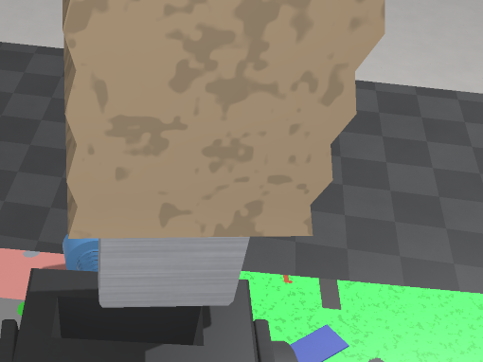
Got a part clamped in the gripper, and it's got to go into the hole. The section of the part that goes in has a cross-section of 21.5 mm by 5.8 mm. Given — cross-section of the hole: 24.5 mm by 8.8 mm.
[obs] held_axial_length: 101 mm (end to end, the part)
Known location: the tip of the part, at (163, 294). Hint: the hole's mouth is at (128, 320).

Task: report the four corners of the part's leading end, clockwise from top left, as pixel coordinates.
(100, 284), (222, 282), (228, 305), (102, 307)
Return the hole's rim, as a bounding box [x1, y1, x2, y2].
[51, 296, 203, 346]
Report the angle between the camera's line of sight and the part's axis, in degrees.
48 degrees
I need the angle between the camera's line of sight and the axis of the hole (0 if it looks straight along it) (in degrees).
39 degrees
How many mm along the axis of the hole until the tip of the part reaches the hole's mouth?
3.0 mm
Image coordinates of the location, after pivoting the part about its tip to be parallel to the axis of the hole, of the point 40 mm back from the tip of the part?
(196, 50)
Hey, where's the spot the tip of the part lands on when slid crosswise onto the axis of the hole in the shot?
(129, 308)
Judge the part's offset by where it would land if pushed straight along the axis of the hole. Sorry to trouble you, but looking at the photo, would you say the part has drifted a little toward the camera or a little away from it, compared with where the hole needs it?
away
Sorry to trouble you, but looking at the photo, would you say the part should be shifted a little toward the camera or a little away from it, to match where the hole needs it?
toward
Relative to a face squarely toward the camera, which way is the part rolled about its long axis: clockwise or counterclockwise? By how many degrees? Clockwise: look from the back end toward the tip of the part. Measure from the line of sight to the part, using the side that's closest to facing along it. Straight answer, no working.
counterclockwise, 12 degrees
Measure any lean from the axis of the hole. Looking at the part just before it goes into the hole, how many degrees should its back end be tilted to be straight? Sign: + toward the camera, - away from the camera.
+6°
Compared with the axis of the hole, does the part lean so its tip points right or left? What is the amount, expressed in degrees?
0 degrees
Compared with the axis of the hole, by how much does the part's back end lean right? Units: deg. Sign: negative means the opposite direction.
0
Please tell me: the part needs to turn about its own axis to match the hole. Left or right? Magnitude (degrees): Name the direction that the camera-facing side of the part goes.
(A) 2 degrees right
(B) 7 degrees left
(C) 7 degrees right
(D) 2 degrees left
B
